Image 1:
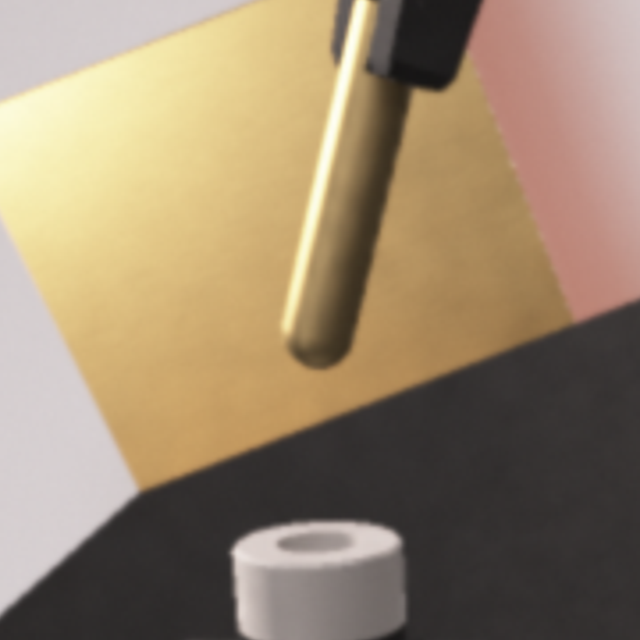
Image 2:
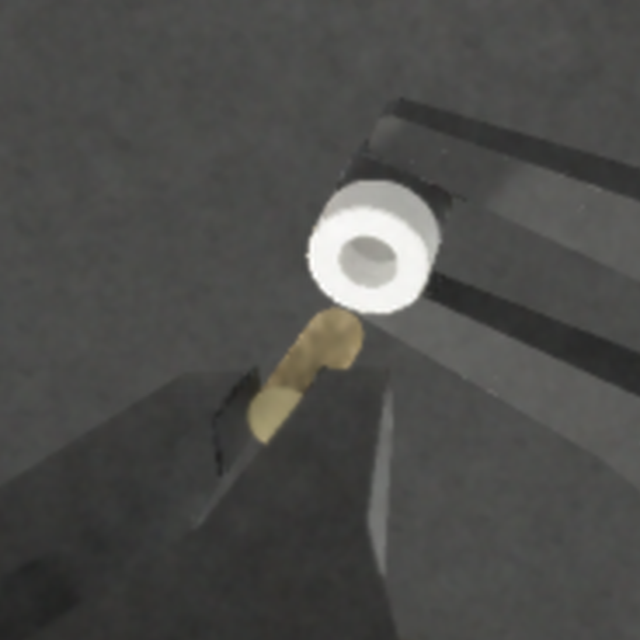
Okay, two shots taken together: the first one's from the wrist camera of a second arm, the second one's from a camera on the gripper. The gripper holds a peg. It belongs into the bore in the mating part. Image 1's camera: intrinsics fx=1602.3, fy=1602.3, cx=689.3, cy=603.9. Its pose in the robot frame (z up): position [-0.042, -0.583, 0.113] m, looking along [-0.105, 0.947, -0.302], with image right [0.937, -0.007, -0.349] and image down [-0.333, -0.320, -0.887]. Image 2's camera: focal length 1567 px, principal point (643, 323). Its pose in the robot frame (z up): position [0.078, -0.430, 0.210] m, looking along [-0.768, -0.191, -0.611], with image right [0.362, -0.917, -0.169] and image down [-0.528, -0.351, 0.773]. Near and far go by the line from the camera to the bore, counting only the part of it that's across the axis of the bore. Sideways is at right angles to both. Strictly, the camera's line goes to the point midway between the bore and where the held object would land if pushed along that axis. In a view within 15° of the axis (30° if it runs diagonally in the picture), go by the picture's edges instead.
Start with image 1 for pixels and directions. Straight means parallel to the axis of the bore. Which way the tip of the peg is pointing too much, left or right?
It points too much to the left.
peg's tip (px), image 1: (310, 367)
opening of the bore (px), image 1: (318, 542)
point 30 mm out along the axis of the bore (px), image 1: (298, 226)
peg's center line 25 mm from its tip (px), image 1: (372, 101)
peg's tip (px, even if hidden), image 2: (340, 328)
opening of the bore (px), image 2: (368, 262)
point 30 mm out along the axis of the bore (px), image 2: (316, 389)
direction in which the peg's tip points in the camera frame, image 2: [0.00, -0.27, 0.96]
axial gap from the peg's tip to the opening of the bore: 17.0 mm
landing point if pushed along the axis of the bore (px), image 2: (367, 260)
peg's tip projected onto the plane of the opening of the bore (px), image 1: (321, 541)
